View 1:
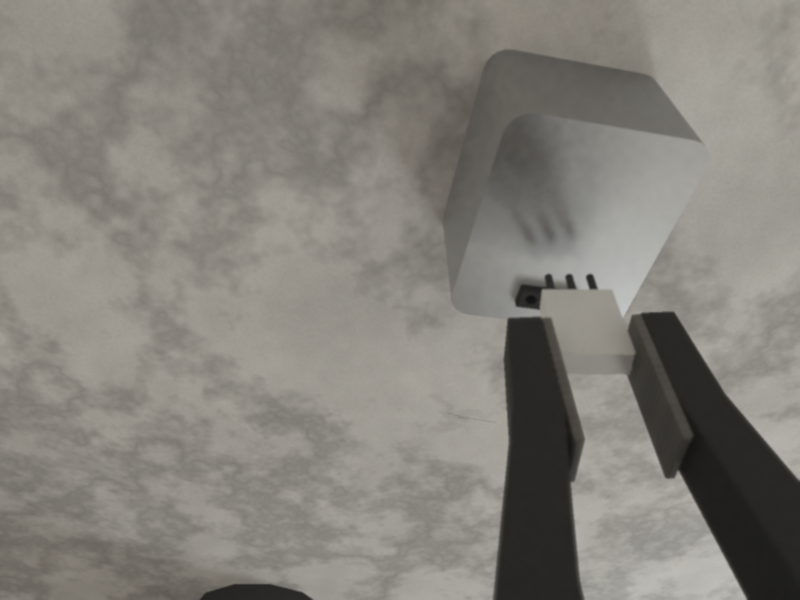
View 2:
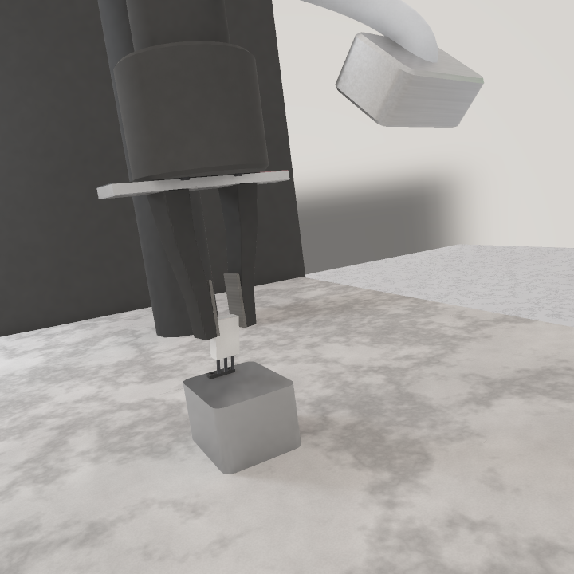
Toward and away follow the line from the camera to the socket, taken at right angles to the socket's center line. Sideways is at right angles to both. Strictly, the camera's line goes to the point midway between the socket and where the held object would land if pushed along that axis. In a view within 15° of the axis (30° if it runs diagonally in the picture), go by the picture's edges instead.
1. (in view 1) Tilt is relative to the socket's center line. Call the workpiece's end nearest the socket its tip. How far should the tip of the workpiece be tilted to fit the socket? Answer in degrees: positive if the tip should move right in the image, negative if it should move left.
-2°
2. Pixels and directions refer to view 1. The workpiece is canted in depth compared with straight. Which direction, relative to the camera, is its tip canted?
Away from the camera
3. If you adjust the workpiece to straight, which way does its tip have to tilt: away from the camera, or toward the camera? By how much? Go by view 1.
Toward the camera, 7 degrees
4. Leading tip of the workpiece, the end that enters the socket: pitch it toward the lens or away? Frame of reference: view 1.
Toward the lens
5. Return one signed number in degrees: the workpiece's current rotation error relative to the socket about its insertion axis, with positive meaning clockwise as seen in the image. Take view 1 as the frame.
-13
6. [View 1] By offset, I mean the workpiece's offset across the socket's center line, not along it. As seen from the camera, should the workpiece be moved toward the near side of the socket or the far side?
far
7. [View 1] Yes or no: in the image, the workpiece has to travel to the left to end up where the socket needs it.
Yes
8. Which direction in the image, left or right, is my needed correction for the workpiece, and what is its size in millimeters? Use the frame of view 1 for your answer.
Left, 6.7 mm
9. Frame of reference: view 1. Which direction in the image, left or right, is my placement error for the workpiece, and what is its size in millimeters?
Right, 6.7 mm
